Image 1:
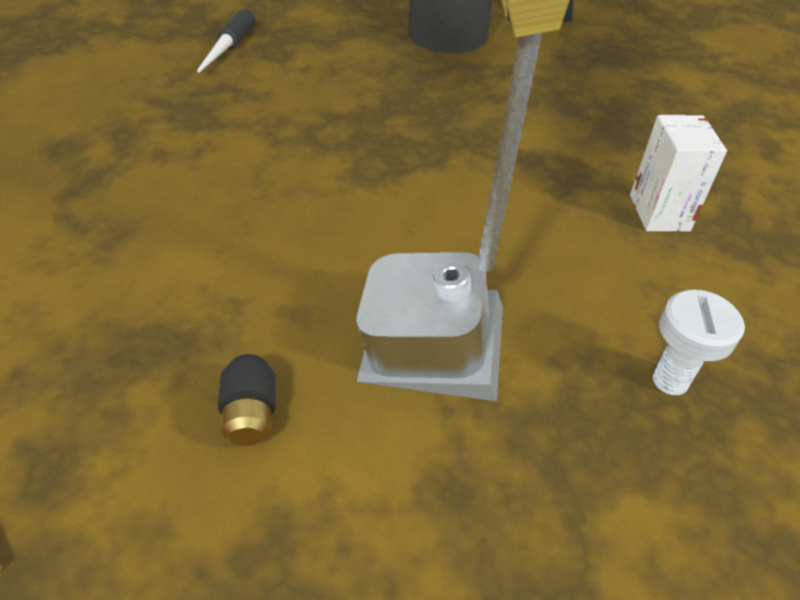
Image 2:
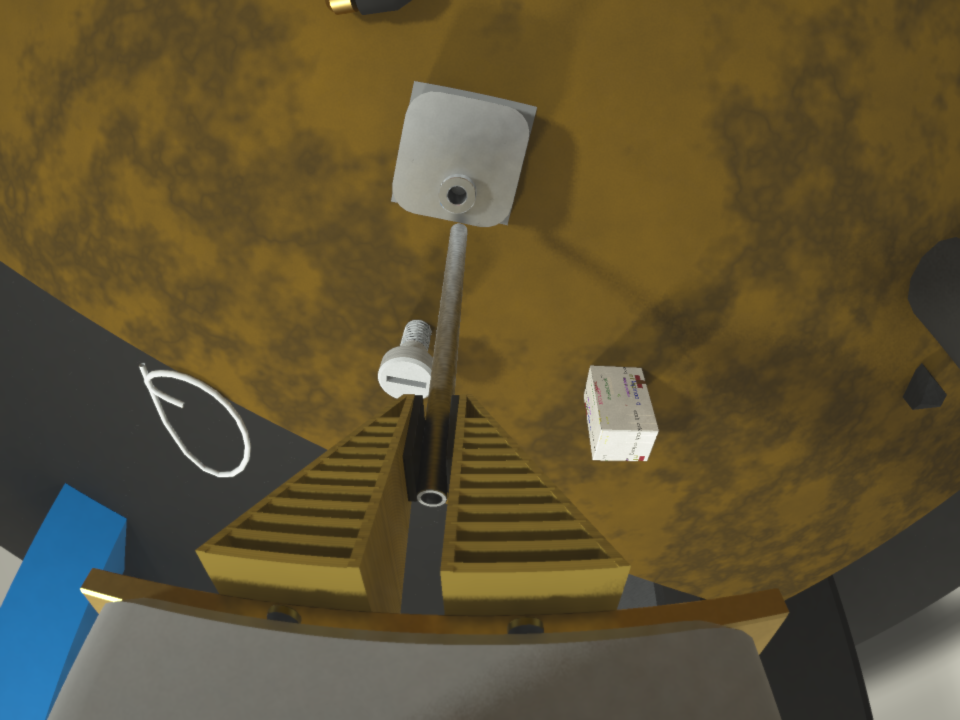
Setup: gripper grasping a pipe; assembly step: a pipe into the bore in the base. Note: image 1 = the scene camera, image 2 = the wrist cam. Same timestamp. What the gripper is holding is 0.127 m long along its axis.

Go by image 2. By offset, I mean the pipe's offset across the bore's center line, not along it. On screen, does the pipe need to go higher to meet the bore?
Yes

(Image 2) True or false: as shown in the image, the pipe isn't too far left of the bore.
True

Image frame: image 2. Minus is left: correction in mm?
-0.7 mm

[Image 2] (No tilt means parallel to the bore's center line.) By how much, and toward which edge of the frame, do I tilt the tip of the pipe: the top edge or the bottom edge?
12° toward the bottom edge

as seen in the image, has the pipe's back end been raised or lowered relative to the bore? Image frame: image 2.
it's been lowered.

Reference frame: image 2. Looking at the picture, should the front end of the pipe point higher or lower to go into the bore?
lower
